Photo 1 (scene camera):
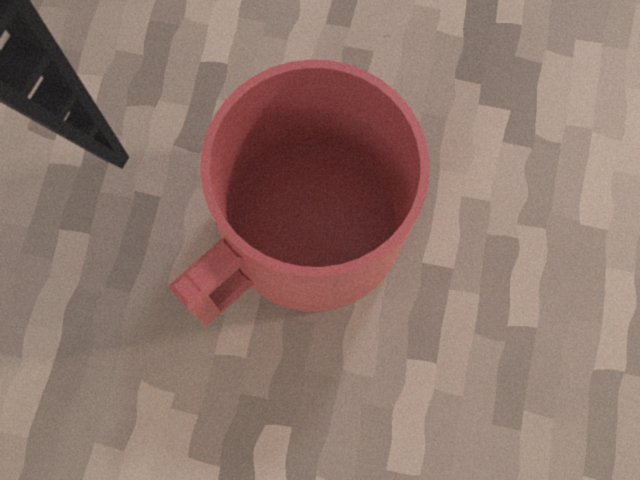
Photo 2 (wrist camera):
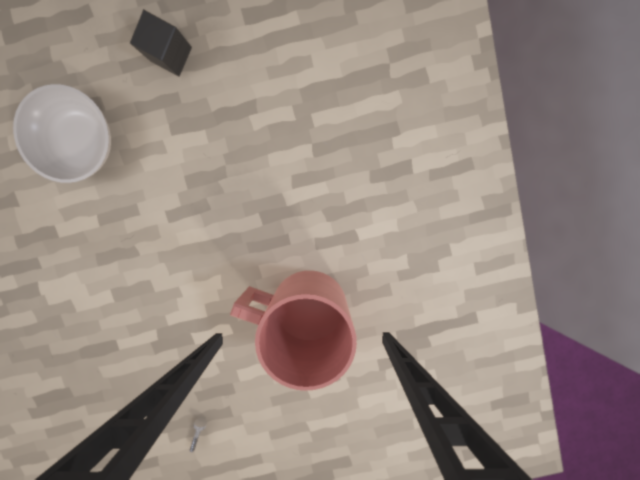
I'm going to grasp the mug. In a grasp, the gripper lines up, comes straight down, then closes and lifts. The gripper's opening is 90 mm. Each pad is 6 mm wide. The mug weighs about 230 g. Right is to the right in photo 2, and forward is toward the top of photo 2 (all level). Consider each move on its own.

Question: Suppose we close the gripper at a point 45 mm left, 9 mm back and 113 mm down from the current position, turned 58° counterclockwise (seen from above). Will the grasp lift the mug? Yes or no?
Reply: Yes

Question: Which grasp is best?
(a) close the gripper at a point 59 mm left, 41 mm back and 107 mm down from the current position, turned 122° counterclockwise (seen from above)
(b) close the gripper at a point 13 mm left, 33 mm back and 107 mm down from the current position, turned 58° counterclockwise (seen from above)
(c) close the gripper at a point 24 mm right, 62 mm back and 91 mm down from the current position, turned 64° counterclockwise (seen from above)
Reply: (b)

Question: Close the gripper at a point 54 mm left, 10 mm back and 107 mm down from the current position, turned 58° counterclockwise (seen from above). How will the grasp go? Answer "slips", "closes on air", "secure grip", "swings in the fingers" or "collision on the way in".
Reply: secure grip

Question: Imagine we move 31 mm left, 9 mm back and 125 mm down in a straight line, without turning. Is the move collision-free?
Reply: No

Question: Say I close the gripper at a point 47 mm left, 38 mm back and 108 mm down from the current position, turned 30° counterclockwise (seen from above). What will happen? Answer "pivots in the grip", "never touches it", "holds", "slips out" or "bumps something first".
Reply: holds

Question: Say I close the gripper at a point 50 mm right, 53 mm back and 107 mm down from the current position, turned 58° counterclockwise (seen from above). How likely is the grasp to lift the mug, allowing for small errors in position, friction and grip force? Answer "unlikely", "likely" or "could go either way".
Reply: unlikely

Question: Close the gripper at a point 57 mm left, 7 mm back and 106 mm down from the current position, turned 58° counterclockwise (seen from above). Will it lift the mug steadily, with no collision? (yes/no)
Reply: yes

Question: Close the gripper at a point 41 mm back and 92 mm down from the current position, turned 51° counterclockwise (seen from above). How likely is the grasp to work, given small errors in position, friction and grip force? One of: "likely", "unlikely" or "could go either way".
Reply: likely
